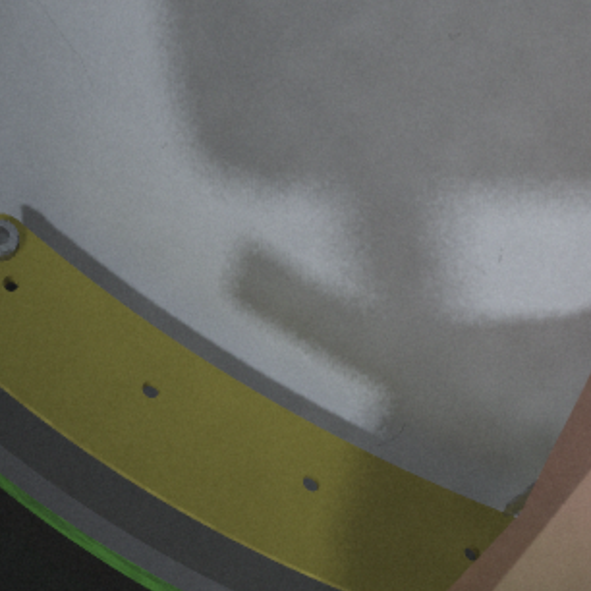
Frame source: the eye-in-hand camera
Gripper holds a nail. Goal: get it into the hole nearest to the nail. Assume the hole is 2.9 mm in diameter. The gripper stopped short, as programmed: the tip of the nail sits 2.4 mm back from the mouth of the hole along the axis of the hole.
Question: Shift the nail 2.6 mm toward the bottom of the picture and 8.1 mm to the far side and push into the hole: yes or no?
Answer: No. That move goes the wrong way. Tilt the nail's rear end 3 degrees toward the bottom of the picture and 2 degrees to the near side, pivoting on its tip. Shift the nail 2.6 mm toward the bottom of the picture and 8.1 mm to the near side. Then push it straight in.
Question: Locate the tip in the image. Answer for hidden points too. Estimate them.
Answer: (503, 516)
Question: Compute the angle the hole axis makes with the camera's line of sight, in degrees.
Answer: 29
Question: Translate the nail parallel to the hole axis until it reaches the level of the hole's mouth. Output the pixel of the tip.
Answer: (497, 520)
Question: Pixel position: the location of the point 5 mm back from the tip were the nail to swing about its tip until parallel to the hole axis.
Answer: (516, 507)
